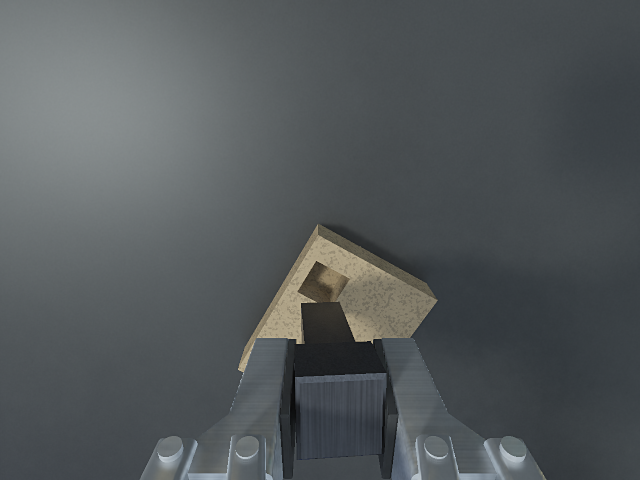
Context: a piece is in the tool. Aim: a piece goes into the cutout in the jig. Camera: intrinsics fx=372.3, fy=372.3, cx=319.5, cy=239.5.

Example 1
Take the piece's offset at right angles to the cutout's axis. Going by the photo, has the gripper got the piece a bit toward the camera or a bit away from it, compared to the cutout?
A bit away from the camera, 5.2 mm.

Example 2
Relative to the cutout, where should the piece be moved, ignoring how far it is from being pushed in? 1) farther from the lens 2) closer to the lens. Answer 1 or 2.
2

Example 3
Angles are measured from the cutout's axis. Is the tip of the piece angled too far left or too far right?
Too far left

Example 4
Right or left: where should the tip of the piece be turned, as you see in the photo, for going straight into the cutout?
right

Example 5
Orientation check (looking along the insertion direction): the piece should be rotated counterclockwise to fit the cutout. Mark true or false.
False

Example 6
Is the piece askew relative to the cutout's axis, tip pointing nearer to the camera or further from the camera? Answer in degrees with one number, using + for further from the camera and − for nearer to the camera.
8.6
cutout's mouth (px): (323, 285)
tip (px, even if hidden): (320, 320)
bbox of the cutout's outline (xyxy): [297, 260, 350, 309]
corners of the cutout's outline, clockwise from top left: (316, 260), (350, 278), (330, 309), (297, 292)
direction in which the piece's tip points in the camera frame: [-0.08, -0.16, 0.98]
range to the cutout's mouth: 16.5 cm
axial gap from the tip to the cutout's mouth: 20.8 mm
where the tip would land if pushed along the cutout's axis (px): (320, 296)
